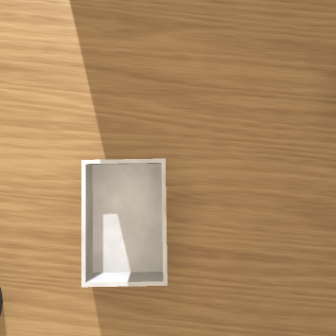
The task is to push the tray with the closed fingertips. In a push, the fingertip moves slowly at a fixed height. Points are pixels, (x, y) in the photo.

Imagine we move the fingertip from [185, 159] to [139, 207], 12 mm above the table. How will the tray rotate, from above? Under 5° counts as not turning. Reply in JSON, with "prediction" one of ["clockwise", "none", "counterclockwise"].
{"prediction": "counterclockwise"}
